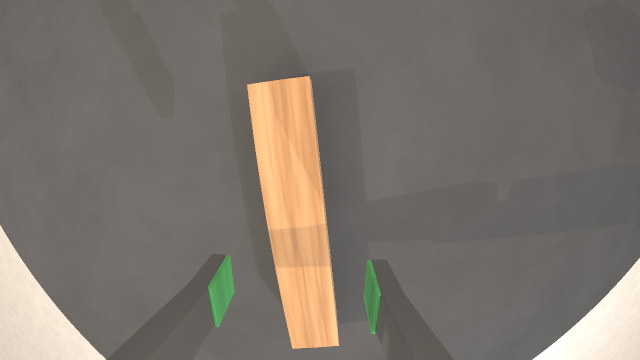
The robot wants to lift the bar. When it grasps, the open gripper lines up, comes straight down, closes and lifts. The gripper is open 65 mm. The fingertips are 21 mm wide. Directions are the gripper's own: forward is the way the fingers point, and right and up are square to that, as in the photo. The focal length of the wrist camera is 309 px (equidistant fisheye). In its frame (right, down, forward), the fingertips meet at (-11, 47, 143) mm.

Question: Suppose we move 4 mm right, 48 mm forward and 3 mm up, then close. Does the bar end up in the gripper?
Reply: Yes

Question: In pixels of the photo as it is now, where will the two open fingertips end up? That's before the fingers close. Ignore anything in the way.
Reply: (258, 231) and (362, 233)

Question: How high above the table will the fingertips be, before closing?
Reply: 7 mm
